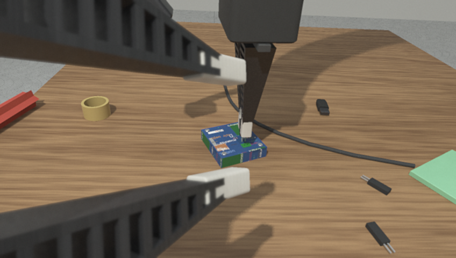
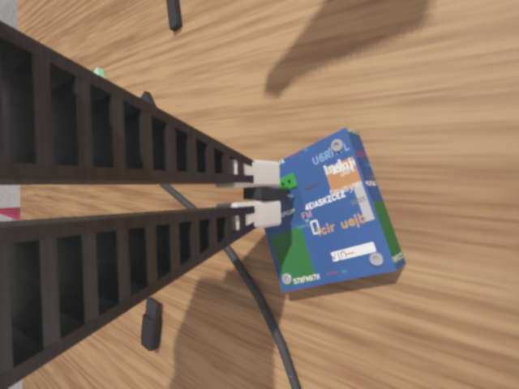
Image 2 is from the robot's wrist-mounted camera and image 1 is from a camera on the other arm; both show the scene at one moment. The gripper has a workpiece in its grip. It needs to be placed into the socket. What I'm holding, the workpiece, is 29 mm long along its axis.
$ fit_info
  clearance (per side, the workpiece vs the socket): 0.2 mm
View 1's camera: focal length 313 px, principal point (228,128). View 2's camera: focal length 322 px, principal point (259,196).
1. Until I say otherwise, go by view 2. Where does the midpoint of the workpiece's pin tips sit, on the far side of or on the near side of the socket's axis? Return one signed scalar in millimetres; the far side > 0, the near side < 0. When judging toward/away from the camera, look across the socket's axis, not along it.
-2.0
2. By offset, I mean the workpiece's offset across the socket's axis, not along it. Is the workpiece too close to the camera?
Yes.
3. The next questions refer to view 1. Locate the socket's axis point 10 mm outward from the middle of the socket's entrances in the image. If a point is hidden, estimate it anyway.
(246,136)
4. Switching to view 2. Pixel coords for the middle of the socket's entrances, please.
(285,183)
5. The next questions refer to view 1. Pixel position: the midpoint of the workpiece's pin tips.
(243,141)
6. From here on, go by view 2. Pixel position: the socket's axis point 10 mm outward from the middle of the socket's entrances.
(272,183)
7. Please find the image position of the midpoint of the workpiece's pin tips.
(289,196)
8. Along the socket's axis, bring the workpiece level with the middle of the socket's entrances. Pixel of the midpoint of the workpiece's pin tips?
(289,196)
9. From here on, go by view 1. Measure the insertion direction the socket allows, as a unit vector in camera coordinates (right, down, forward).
[-0.05, 0.84, 0.54]
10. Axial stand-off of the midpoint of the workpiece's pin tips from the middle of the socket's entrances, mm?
0.4 mm
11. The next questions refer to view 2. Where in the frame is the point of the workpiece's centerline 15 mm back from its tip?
(271,194)
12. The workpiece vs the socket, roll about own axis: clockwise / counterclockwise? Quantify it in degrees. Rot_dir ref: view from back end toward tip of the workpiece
Unclear from this view: somewhere between 22 deg clockwise and 6 deg counterclockwise. I'd look again from closer, or from another side.
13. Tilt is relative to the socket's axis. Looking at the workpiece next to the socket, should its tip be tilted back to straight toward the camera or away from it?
Its tip should be tilted back toward the camera.
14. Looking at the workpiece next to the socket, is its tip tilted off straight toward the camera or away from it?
Its tip is tilted off away from the camera.
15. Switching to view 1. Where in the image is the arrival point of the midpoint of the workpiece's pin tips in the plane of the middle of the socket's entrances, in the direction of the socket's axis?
(243,141)
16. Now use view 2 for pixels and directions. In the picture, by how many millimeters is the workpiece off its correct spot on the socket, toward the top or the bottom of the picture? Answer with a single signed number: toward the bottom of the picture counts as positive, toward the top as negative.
+5.8 mm
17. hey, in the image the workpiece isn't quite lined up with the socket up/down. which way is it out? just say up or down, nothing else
down
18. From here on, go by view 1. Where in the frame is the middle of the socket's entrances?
(246,144)
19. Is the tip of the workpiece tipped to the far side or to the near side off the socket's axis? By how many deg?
5 deg to the far side
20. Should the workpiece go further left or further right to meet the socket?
right
